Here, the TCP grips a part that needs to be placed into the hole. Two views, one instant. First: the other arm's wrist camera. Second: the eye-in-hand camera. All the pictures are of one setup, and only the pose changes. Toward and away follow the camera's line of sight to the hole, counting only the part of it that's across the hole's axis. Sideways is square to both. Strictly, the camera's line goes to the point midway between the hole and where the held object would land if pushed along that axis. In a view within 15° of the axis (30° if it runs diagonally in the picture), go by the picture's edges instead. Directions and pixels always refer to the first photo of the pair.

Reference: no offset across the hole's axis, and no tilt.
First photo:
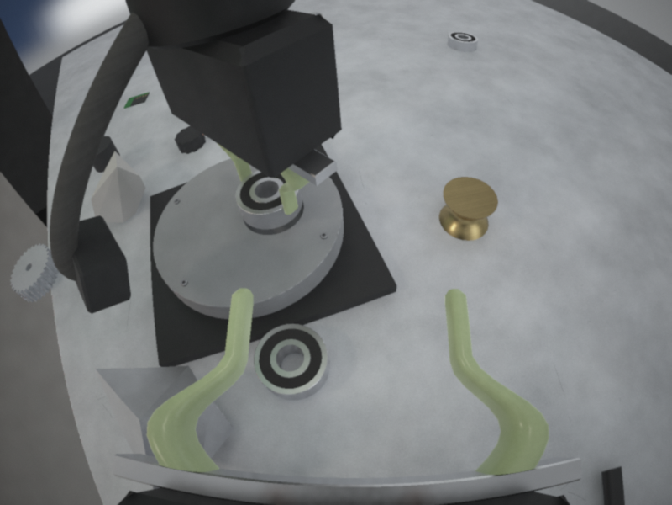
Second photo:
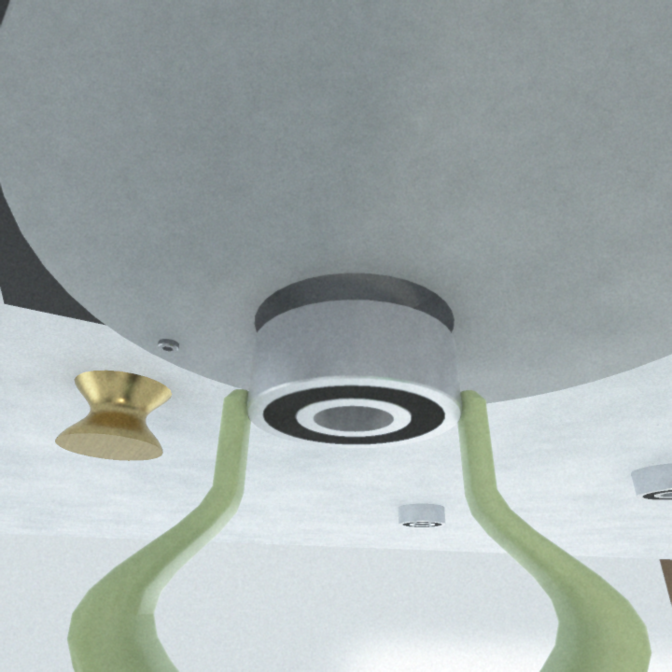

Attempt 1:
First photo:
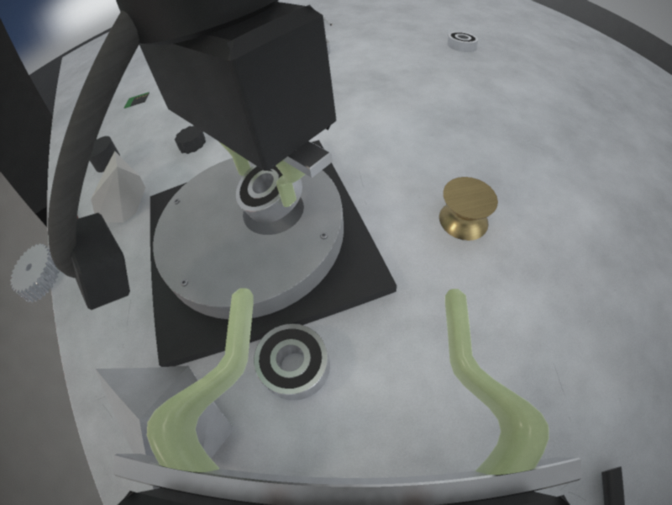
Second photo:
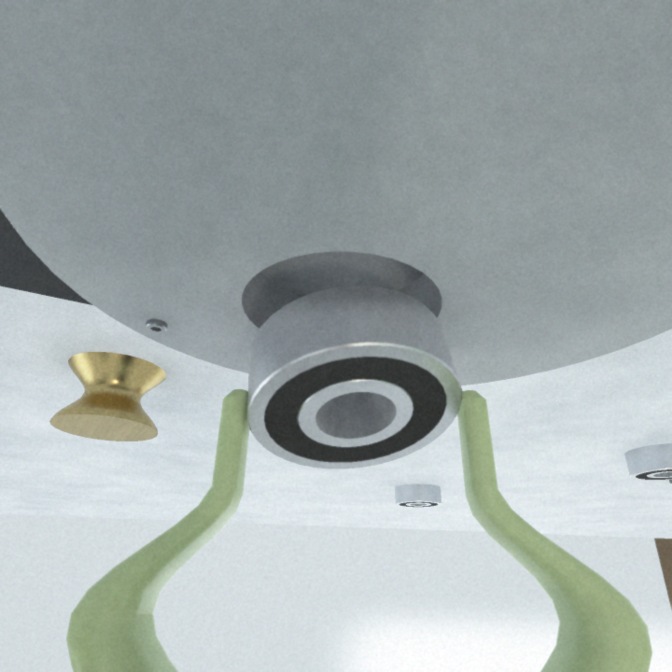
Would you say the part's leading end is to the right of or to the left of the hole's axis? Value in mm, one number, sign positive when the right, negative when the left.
3
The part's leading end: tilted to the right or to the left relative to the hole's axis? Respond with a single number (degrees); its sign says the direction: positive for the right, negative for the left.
18.2
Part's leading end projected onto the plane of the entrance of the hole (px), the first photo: (276, 205)
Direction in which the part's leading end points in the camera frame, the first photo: [0.36, 0.42, 0.83]

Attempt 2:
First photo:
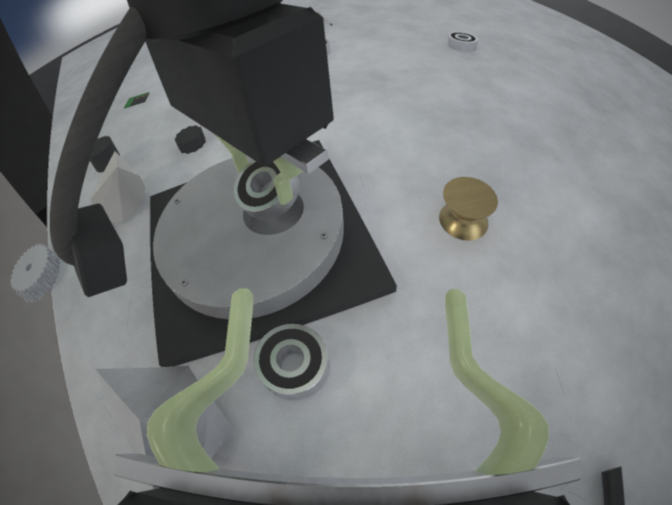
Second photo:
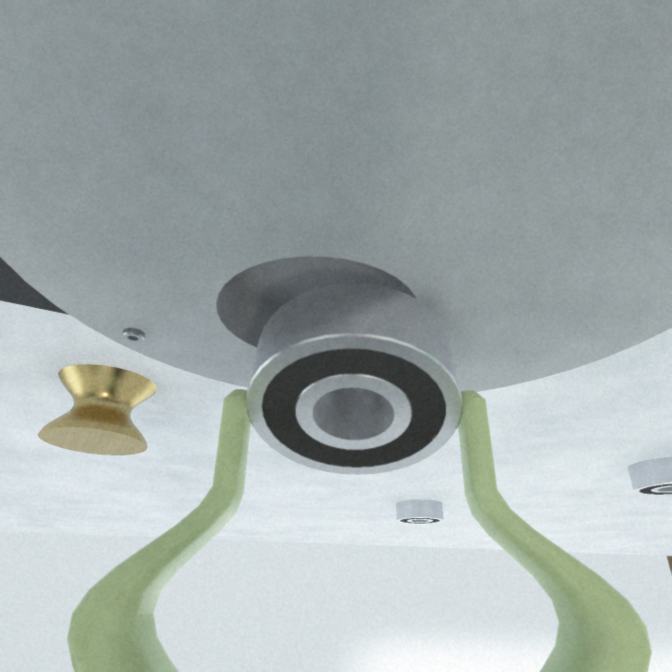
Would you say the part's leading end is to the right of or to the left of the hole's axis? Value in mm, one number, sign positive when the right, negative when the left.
2
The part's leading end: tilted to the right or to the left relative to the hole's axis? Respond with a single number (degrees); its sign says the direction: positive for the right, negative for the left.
17.6
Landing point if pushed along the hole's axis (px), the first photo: (273, 199)
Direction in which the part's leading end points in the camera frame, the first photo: [0.30, 0.31, 0.90]

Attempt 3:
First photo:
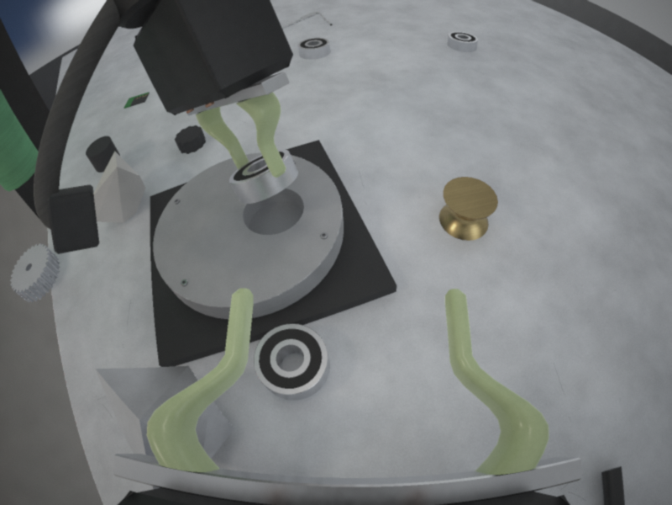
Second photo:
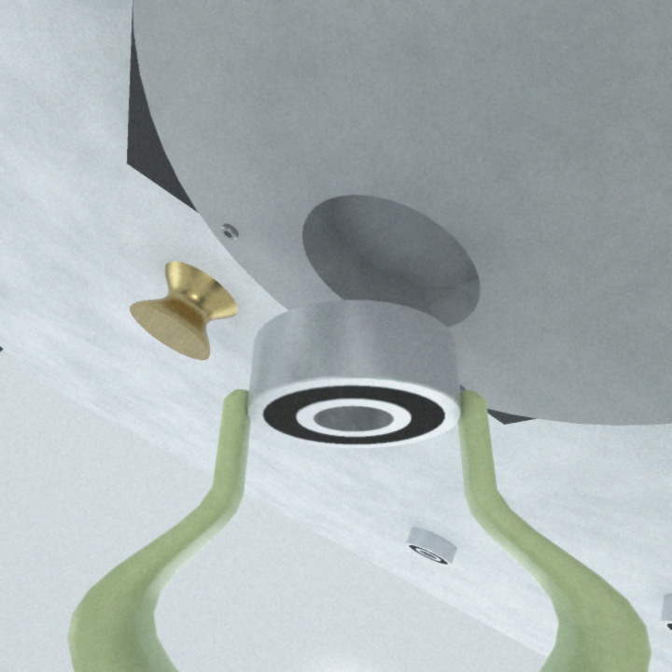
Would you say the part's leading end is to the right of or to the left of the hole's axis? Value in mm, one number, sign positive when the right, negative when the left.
2
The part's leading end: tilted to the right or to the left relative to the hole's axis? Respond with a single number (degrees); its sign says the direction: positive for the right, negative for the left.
9.5
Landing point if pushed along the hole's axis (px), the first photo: (274, 206)
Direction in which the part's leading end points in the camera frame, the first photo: [0.35, 0.76, 0.55]

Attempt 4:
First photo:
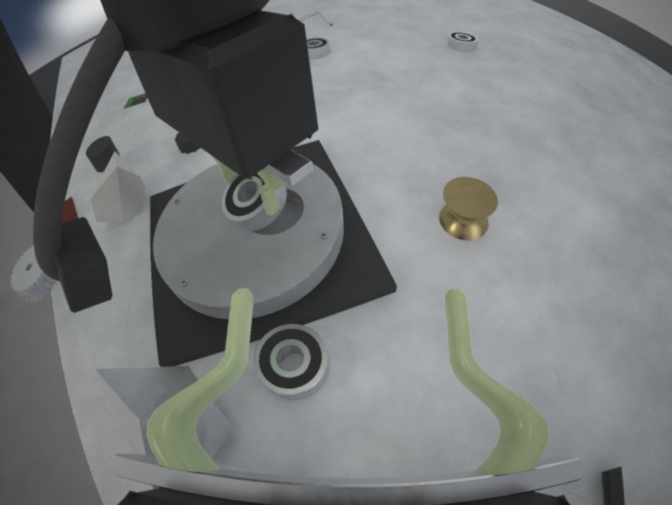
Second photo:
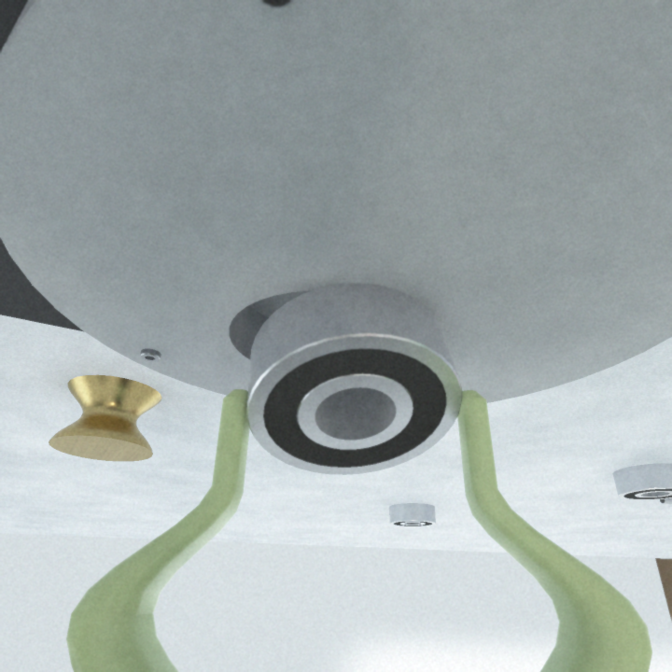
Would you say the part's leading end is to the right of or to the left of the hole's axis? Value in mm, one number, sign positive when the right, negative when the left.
-7
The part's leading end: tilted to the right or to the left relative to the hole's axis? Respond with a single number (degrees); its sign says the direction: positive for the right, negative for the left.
20.5
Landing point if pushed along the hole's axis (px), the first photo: (261, 209)
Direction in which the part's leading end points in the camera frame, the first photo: [0.38, 0.38, 0.84]

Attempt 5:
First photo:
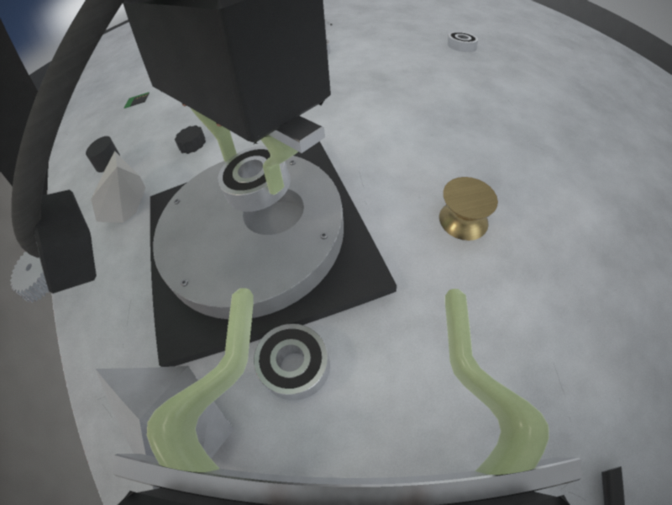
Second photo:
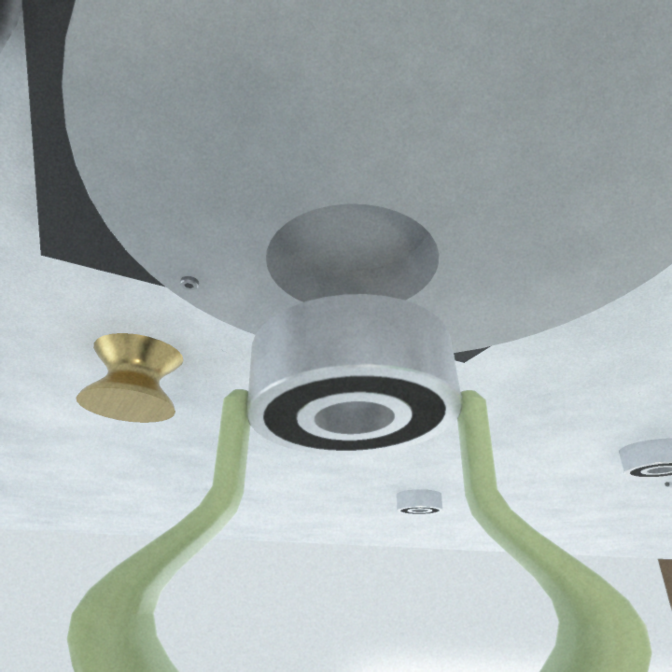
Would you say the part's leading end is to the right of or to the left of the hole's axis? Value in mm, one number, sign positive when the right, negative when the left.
-4
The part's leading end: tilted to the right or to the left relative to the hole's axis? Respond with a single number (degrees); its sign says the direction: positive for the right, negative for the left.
4.4
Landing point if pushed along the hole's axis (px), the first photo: (267, 214)
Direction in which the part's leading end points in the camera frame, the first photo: [0.15, 0.56, 0.82]
